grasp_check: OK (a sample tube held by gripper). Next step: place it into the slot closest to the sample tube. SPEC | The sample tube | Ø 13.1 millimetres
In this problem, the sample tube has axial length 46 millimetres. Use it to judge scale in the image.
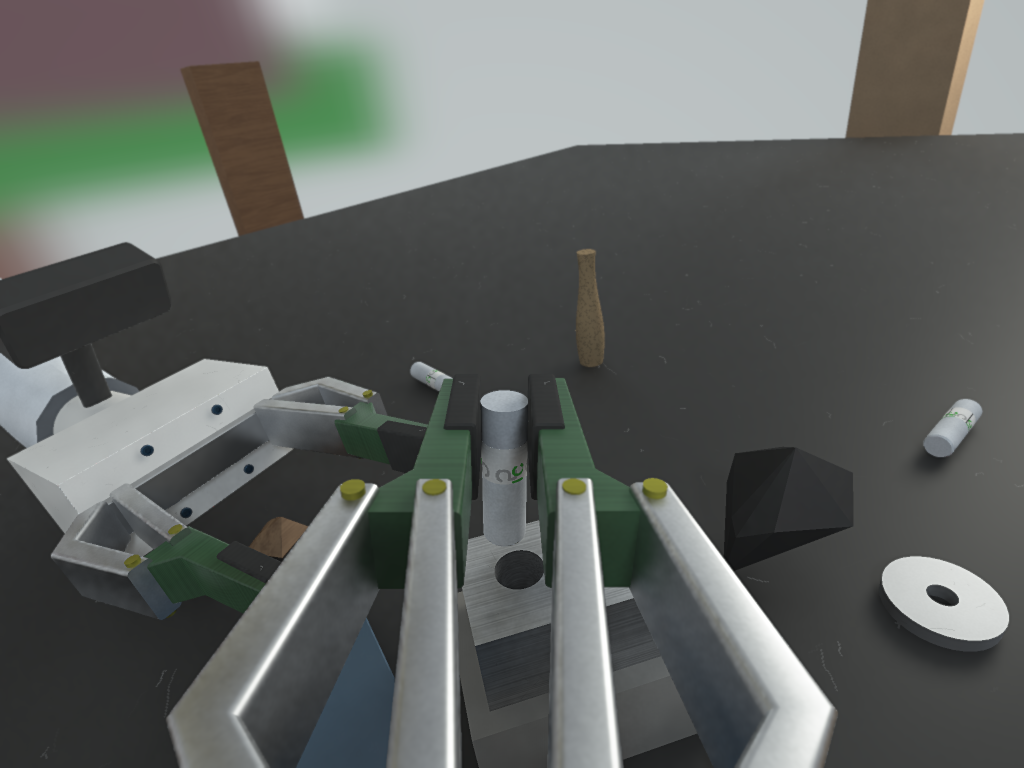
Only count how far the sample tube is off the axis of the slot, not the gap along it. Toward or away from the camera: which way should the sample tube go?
Toward the camera

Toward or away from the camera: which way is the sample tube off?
Away from the camera

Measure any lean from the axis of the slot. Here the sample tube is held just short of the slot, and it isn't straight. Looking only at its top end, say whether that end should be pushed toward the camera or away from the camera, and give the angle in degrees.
Toward the camera, 3°

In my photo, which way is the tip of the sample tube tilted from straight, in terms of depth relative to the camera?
Toward the camera

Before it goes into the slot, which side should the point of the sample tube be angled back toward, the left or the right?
It should be angled back toward the right.

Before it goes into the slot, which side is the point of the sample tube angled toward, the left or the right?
It's angled toward the left.

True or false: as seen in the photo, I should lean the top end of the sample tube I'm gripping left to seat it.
True

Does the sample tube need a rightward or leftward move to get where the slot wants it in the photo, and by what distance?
Rightward, 2.8 mm

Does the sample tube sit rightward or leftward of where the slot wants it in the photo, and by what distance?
Leftward, 2.8 mm

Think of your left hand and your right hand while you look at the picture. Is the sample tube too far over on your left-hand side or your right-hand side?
It's too far over on the left-hand side.
